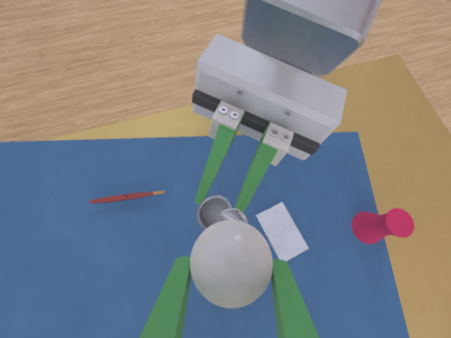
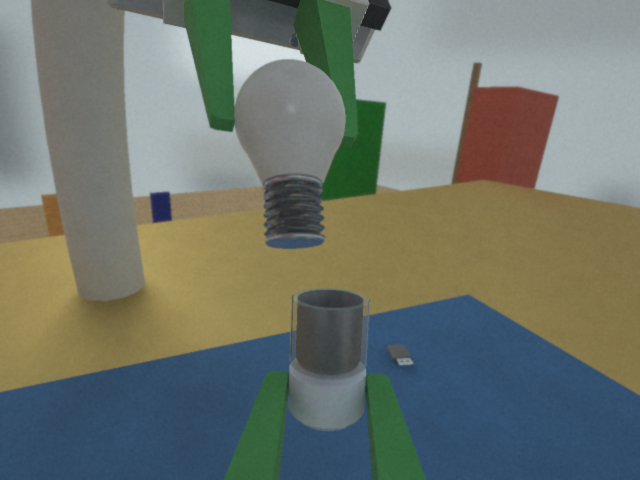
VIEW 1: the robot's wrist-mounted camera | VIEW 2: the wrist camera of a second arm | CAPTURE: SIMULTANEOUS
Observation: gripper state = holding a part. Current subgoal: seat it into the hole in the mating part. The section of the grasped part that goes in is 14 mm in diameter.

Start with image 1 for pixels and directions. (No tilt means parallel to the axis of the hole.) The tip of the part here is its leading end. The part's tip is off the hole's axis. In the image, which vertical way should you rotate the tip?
Down
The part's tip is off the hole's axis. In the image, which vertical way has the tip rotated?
Up
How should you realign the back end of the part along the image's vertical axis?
Tilt it up
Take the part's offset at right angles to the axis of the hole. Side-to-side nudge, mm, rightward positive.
-8 mm
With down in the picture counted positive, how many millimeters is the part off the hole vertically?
2 mm
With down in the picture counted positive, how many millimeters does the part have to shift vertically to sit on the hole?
-2 mm
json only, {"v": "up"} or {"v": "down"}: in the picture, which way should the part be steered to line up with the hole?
{"v": "up"}
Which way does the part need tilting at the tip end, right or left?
Left
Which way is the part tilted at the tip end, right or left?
Right
